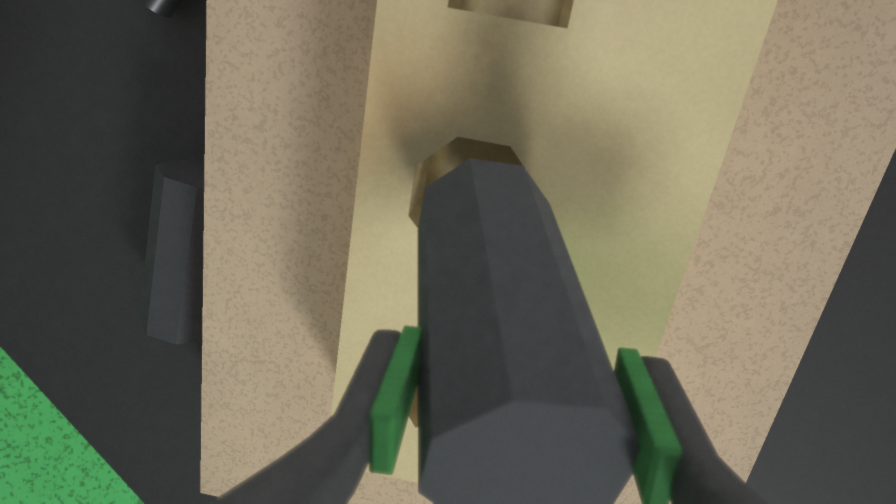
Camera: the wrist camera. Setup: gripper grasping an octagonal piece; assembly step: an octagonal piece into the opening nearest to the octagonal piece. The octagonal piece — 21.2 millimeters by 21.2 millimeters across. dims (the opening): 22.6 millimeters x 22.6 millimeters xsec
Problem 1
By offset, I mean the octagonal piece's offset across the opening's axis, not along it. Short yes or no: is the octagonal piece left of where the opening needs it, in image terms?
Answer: No
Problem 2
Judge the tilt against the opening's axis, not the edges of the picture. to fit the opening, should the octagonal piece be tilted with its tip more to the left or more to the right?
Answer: right
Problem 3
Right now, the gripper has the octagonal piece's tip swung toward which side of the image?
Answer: Left
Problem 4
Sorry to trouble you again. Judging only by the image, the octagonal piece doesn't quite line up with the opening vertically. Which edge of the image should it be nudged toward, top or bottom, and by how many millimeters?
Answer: Top, 0.8 mm
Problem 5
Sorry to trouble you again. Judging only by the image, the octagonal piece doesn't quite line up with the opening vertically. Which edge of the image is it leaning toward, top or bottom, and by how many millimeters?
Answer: Bottom, 0.8 mm
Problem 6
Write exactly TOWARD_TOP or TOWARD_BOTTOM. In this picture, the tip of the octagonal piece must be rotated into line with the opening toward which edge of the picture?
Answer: TOWARD_BOTTOM
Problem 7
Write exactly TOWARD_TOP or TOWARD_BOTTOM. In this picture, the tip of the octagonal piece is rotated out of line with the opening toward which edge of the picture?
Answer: TOWARD_TOP
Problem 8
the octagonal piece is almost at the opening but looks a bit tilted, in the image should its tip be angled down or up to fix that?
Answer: its tip should be angled down.
